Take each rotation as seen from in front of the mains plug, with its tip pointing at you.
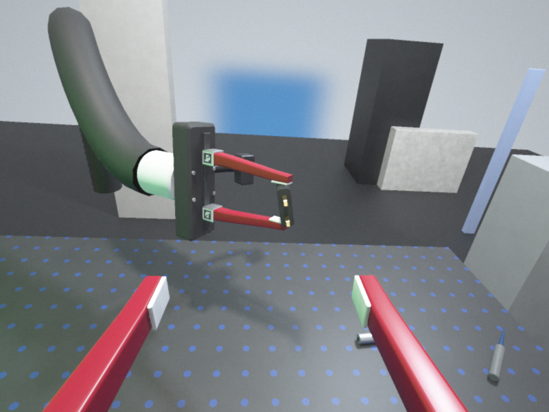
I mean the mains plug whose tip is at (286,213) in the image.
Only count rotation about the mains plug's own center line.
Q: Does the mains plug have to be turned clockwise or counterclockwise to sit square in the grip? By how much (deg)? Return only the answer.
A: clockwise, 11°
